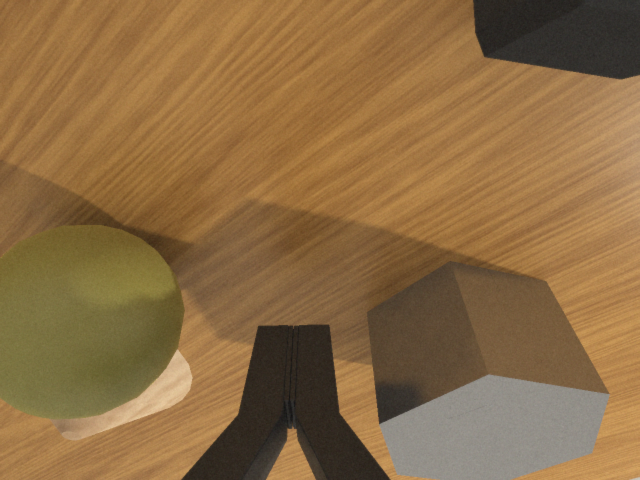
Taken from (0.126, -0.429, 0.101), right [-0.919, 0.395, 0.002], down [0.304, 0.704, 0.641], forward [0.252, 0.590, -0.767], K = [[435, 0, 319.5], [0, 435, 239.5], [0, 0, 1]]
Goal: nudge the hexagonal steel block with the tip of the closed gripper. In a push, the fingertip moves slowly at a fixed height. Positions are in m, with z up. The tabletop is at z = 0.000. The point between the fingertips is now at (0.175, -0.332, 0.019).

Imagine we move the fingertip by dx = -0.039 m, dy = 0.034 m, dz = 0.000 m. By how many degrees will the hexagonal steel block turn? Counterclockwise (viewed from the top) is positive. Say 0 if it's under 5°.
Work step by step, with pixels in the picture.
The push goes from (295, 340) to (448, 370).
In the picture, it goes mostly right.
The center of mass is at (471, 377).
The push's line passes through the center of mass.
Pushing right, through the center of mass, slides it with almost no turn.
Answer: 0
